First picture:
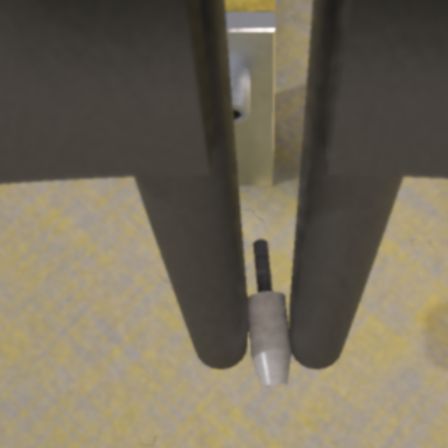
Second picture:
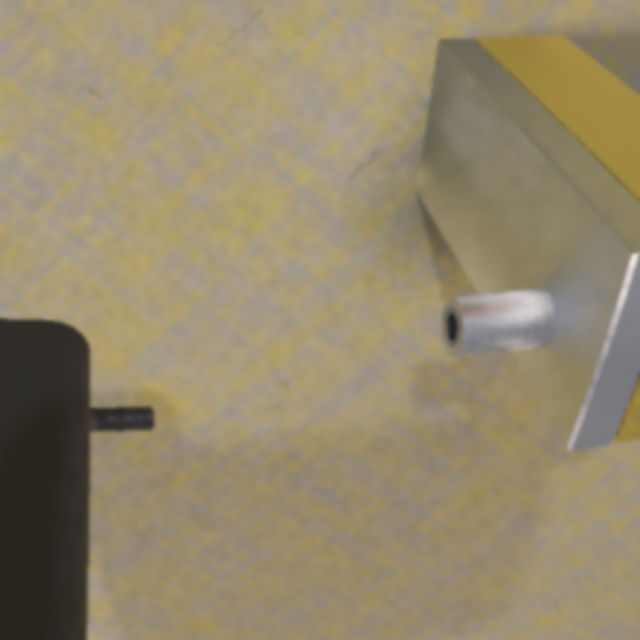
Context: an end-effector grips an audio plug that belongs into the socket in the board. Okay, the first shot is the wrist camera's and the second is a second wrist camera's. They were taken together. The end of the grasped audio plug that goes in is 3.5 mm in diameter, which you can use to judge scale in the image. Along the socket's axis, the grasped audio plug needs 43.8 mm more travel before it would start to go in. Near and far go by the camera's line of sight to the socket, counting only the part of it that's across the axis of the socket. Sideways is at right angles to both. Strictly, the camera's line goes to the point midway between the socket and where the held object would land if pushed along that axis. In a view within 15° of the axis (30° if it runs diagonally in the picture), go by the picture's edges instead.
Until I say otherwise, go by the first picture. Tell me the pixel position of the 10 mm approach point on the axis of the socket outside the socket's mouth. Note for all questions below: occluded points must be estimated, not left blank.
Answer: (232, 143)

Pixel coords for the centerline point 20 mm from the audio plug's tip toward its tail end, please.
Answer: (268, 323)

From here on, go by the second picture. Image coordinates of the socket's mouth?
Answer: (452, 327)

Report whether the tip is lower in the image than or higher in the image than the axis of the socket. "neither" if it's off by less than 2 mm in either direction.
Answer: lower

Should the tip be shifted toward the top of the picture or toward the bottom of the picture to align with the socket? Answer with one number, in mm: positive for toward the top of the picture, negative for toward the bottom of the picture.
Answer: +10.9

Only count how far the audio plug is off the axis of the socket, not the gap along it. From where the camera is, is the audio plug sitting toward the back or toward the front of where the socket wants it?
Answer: front

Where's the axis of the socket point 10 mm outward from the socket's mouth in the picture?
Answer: (388, 332)

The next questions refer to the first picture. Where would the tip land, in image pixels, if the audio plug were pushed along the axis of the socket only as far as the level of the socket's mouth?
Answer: (261, 96)

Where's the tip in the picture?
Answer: (260, 241)

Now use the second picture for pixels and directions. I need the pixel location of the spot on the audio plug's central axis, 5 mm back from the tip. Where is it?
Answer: (118, 419)

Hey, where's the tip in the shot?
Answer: (154, 418)

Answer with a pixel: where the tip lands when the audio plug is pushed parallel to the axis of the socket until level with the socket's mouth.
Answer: (457, 399)

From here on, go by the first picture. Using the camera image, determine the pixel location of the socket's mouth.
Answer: (233, 114)
